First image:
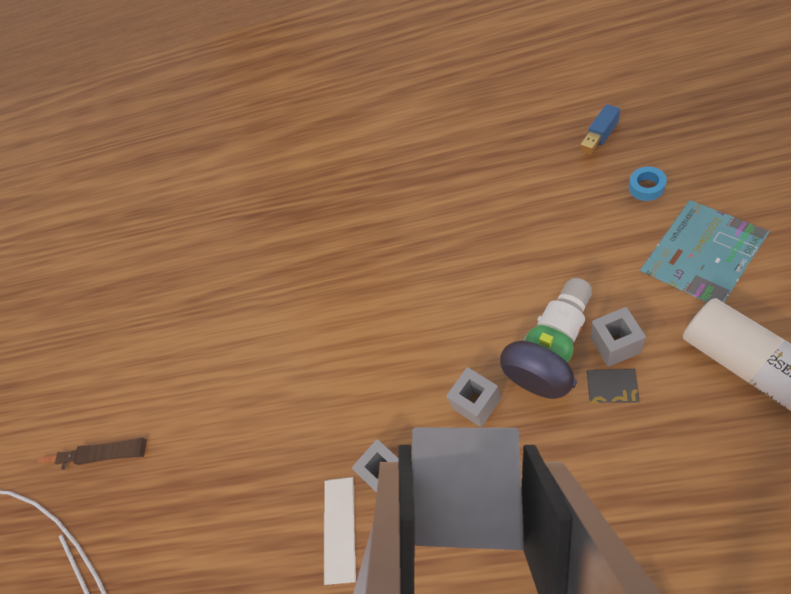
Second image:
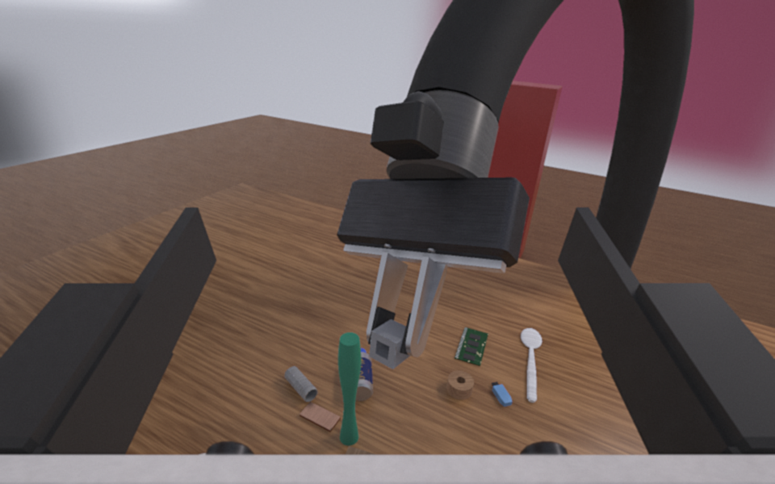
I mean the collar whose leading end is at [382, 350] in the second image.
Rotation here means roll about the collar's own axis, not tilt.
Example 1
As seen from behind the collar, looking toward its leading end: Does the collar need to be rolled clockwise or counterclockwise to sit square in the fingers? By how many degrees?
clockwise, 12 degrees
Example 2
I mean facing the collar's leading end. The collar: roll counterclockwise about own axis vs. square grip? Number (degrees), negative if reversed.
-12
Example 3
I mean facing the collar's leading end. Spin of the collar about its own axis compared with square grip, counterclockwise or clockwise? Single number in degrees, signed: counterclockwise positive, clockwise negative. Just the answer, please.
-12
